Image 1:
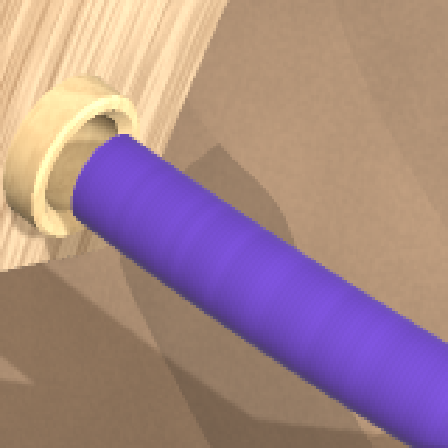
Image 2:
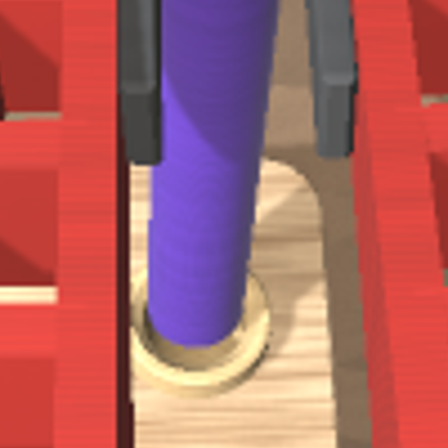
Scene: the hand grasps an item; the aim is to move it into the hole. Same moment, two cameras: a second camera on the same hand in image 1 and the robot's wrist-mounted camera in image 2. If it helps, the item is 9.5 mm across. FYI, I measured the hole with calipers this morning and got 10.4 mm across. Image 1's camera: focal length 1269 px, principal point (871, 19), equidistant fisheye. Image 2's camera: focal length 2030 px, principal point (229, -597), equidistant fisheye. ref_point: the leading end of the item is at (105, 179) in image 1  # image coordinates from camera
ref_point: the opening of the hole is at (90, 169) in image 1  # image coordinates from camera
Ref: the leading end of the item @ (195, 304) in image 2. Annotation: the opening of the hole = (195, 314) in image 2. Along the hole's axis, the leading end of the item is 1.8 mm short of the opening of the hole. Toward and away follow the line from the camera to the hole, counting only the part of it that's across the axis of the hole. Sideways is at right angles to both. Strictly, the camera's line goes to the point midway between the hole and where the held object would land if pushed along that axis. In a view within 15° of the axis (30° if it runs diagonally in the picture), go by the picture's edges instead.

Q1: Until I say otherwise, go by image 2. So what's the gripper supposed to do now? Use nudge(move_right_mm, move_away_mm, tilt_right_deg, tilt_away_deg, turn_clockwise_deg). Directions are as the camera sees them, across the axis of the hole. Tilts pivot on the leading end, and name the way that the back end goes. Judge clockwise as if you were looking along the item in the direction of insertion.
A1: nudge(0.0, -0.3, 0, 0, 0)
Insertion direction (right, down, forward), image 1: [-0.89, -0.46, 0.05]
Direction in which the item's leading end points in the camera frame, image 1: [-0.89, -0.46, 0.05]
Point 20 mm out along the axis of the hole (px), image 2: (201, 232)
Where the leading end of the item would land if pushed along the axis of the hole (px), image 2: (195, 311)
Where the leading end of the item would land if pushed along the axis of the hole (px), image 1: (92, 169)
